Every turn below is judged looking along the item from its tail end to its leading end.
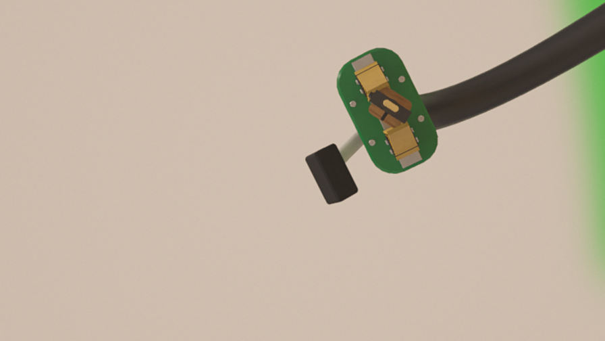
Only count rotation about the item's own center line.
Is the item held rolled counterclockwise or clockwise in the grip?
clockwise
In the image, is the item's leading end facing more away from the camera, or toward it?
toward
